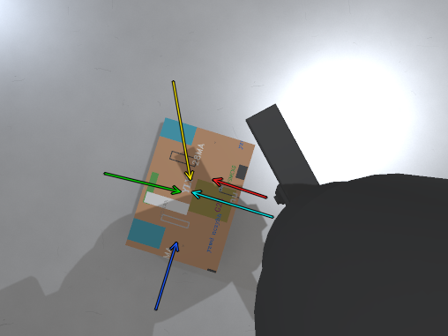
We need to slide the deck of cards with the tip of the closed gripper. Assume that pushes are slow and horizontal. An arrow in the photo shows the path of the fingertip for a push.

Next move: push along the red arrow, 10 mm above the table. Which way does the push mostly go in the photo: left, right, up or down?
left

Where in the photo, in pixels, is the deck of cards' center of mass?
(192, 193)

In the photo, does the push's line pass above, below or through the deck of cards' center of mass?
Above it

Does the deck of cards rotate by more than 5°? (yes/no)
yes
